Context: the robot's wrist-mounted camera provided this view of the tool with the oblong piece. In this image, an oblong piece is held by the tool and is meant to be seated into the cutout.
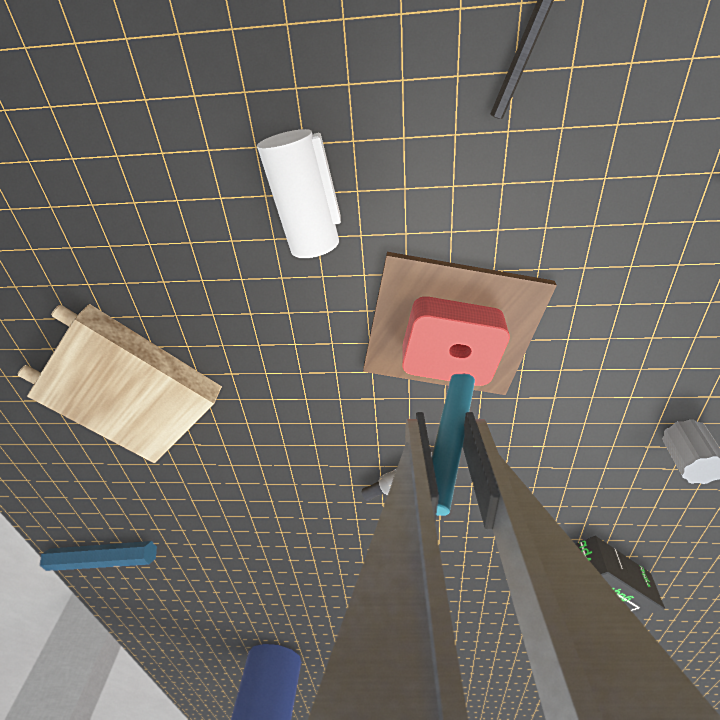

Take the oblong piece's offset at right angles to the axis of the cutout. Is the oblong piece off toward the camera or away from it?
toward
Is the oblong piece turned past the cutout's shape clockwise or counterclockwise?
counterclockwise
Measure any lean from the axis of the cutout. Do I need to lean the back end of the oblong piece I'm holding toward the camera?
Yes.
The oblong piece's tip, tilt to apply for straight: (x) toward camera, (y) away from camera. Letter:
y
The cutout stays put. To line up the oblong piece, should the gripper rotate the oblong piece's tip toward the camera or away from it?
Rotate the tip 6° away from the camera.
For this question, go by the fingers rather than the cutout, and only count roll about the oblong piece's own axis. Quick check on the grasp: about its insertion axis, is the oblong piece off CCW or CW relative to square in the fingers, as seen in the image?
CCW
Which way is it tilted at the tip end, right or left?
right
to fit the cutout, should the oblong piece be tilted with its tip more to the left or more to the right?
left
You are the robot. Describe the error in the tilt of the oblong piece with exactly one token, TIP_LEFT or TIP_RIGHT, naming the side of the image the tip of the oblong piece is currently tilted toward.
TIP_RIGHT
